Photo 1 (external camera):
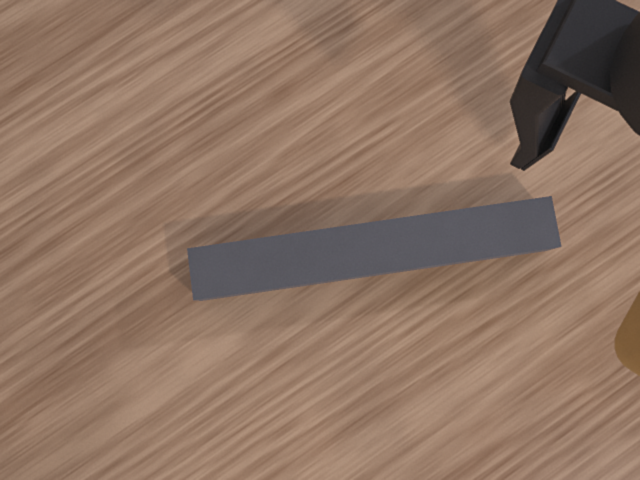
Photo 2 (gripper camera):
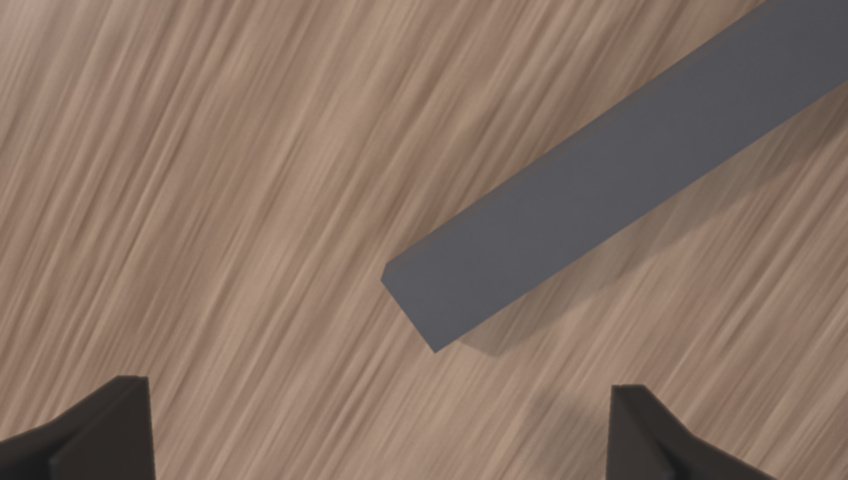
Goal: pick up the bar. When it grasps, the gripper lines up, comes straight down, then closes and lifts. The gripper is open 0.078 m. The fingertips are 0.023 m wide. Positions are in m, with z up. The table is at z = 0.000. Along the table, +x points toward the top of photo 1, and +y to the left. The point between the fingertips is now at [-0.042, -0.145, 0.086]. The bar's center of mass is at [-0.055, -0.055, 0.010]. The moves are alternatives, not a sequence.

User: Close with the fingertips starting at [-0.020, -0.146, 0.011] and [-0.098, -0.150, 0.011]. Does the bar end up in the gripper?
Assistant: Yes.

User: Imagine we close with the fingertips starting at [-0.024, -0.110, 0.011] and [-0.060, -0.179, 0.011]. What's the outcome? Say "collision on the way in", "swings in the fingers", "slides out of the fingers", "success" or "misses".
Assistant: slides out of the fingers

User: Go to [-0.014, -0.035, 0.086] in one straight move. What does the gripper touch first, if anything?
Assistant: Nothing

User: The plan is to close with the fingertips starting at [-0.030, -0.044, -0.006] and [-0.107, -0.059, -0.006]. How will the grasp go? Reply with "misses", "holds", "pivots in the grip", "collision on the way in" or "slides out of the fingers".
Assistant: collision on the way in

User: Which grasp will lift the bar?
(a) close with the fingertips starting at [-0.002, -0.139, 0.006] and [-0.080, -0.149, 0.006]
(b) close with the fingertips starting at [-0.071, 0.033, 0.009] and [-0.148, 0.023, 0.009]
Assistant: (a)

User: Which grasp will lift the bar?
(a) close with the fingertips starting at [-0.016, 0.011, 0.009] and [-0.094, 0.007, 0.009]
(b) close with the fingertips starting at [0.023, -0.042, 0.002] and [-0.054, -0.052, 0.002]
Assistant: (a)

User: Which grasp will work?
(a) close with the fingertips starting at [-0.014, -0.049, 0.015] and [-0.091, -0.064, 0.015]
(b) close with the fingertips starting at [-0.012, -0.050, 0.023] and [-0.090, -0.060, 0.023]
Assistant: (a)

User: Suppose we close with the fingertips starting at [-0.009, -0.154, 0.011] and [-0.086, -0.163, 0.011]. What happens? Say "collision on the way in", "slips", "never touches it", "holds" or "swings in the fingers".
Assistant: never touches it
